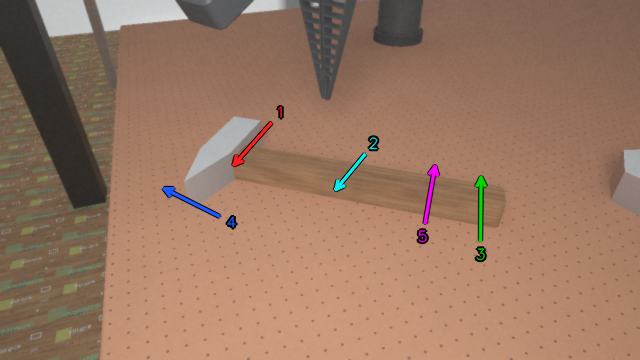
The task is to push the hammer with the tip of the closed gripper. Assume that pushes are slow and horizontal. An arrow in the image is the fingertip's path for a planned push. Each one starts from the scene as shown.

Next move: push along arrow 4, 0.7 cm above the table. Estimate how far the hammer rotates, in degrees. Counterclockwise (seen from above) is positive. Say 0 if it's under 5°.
-30

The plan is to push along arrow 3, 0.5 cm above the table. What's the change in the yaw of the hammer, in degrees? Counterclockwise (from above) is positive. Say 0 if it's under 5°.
17

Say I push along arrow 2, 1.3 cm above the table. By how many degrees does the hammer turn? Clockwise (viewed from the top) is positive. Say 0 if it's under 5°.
17
